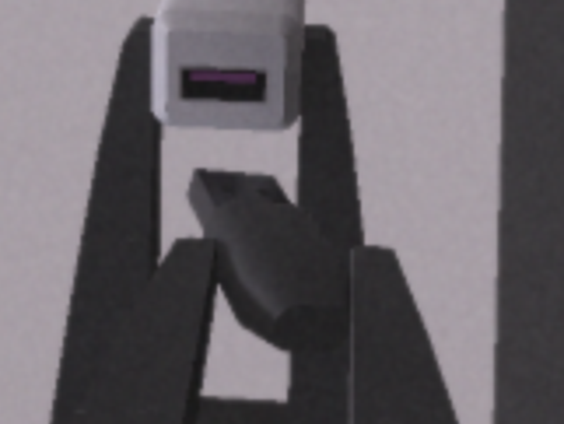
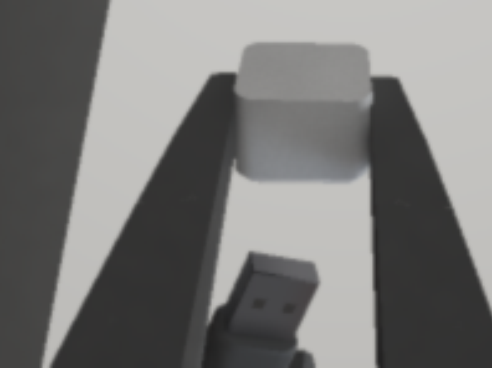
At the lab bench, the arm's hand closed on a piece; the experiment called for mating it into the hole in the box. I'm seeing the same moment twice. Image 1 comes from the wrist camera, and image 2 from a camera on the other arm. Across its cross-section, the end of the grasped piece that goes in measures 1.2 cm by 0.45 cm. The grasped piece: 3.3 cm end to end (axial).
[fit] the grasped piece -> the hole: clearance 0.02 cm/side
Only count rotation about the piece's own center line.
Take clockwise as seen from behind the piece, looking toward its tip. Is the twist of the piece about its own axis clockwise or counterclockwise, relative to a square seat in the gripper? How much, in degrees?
clockwise, 14.5 deg
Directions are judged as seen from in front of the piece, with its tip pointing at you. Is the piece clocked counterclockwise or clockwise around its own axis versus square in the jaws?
counterclockwise
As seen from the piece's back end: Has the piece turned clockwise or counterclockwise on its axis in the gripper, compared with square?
clockwise
